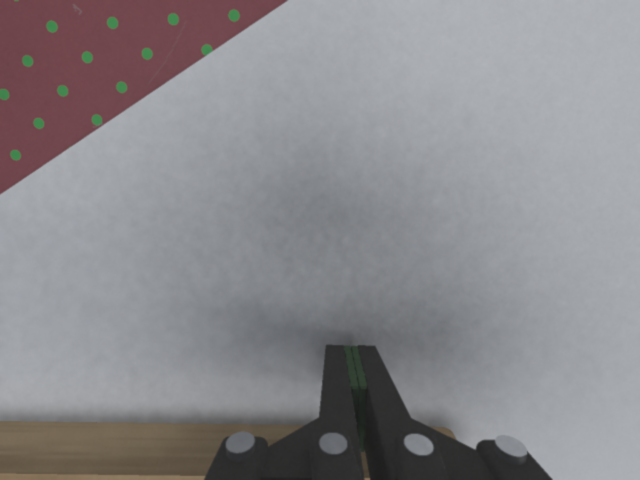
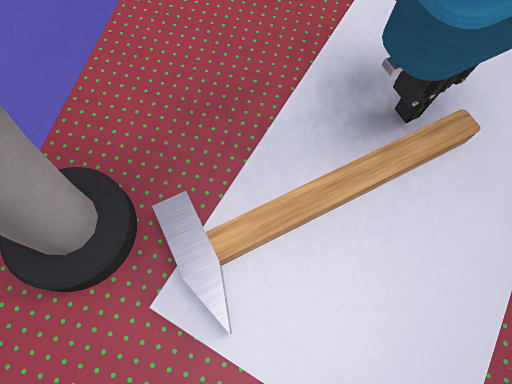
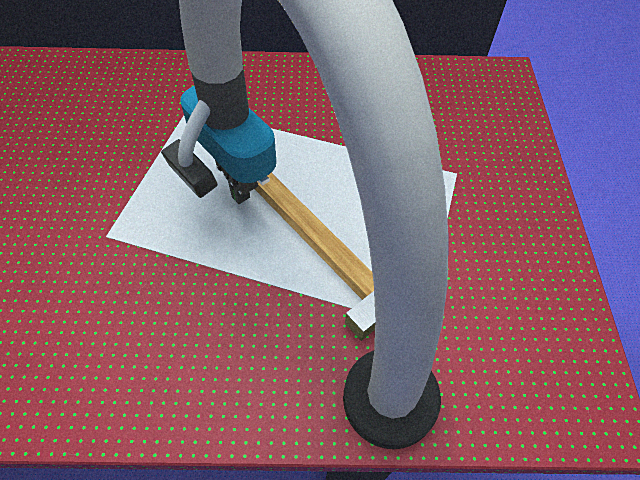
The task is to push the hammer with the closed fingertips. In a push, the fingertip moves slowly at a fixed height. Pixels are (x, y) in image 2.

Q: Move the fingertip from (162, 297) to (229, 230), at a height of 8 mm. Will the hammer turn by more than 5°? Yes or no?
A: No
